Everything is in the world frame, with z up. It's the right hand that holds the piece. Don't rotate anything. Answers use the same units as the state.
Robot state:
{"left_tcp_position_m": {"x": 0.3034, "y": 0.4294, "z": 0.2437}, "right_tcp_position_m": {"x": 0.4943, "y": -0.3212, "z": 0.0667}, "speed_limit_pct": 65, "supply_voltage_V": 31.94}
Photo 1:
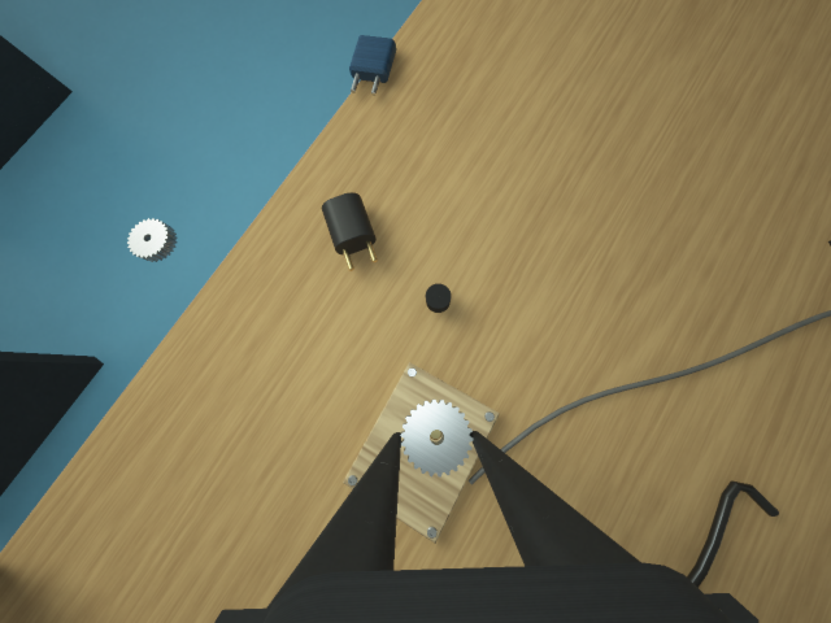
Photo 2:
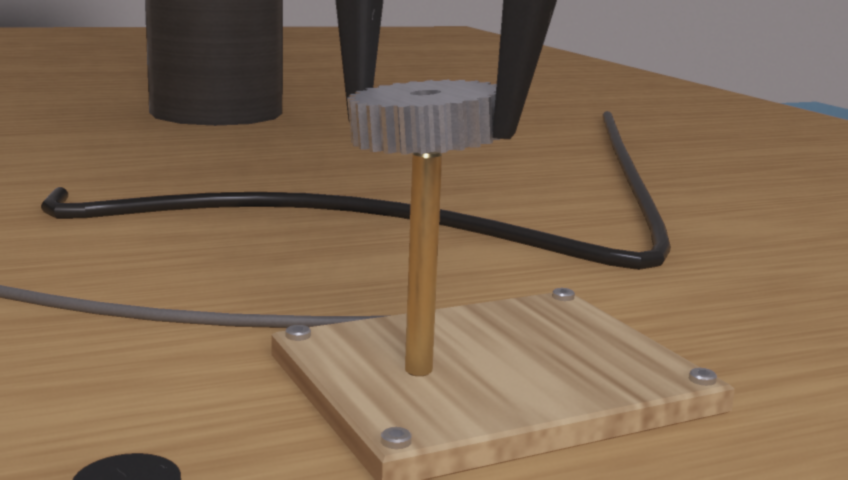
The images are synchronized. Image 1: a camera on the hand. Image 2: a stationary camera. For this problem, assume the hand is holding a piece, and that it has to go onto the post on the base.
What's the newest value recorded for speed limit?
65%
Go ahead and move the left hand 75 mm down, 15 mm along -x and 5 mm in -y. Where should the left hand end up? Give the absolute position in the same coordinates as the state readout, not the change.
{"x": 0.2884, "y": 0.4244, "z": 0.1687}
